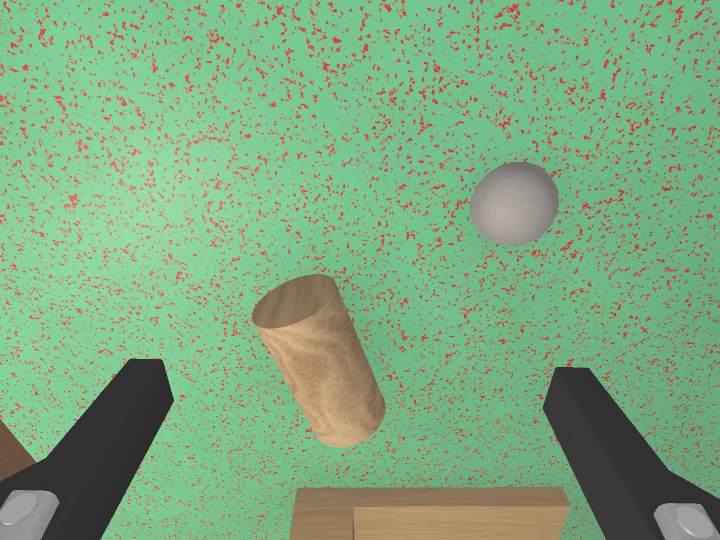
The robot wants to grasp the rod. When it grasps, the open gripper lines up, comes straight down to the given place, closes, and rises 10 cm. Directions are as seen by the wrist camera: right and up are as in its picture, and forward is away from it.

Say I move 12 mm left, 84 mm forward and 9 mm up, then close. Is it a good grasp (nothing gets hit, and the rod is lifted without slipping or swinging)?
Yes.

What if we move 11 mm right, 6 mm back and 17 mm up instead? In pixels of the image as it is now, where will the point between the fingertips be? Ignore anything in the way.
(408, 314)

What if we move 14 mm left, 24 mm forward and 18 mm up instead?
(309, 301)

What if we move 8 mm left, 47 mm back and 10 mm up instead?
(289, 408)

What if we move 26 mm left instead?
(250, 385)
